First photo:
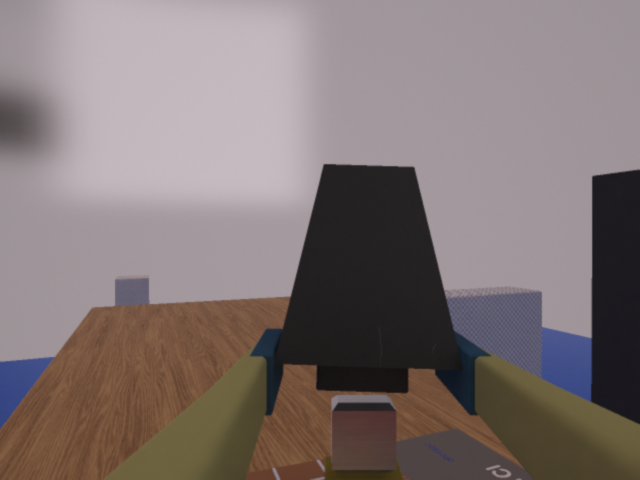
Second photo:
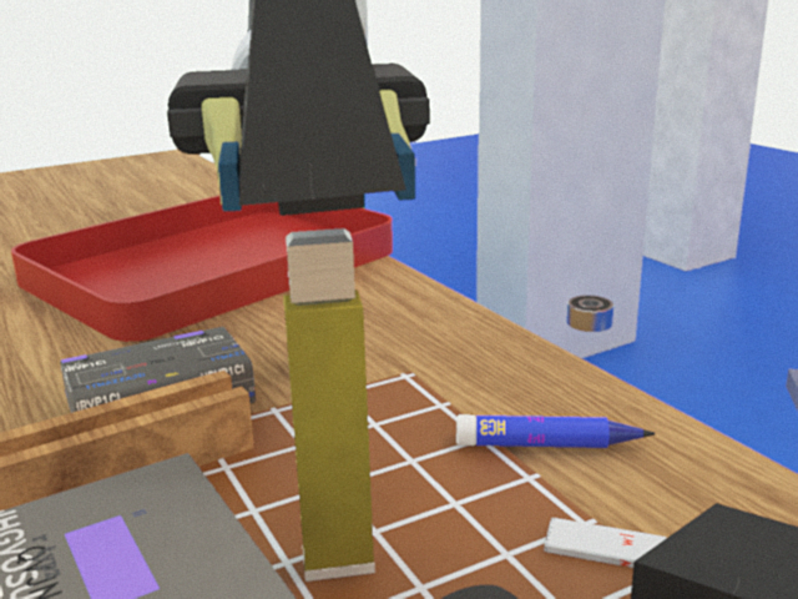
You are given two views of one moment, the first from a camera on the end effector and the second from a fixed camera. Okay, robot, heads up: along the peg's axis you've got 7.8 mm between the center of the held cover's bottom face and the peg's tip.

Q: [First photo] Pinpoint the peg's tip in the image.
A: (362, 398)
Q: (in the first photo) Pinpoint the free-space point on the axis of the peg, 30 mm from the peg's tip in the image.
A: (362, 310)
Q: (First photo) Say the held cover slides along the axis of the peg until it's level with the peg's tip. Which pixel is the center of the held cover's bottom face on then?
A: (359, 409)
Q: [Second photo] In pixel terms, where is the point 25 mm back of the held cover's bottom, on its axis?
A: (314, 129)
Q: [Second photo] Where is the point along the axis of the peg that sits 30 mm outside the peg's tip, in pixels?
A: (312, 141)
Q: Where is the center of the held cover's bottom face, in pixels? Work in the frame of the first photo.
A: (359, 384)
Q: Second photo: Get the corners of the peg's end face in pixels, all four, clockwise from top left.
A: (291, 232), (343, 228), (345, 234), (292, 238)
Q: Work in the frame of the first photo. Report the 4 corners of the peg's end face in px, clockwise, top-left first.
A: (337, 395), (386, 394), (389, 402), (338, 402)
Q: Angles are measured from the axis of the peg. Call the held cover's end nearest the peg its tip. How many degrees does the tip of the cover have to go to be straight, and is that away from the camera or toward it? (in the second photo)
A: 6°, toward the camera
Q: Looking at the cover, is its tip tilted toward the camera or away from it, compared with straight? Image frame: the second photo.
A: away
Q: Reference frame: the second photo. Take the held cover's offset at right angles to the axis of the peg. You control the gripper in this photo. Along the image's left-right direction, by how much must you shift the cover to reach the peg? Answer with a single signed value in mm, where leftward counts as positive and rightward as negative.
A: +1.3 mm
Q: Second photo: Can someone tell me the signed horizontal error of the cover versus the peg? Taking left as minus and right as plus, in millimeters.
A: +1.3 mm
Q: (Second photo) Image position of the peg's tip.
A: (318, 233)
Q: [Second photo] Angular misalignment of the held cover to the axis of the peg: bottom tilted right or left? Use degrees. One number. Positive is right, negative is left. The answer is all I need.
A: 2
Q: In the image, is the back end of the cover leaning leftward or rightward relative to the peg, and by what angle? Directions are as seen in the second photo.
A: Leftward, 2°
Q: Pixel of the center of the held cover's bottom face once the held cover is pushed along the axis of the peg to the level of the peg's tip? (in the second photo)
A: (322, 225)
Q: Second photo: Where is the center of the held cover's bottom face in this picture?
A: (320, 202)
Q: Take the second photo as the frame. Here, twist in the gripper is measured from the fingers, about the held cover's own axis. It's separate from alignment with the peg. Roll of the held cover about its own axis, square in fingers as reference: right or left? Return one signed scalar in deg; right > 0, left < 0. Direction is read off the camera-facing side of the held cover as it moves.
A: 0
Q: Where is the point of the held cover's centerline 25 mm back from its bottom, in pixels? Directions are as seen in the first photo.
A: (361, 305)
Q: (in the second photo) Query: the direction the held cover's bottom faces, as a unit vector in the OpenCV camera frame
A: [0.04, 0.88, 0.46]
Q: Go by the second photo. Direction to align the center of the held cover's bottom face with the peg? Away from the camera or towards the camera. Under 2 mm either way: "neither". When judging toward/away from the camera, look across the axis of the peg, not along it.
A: towards
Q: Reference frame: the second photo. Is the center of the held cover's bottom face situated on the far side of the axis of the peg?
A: yes
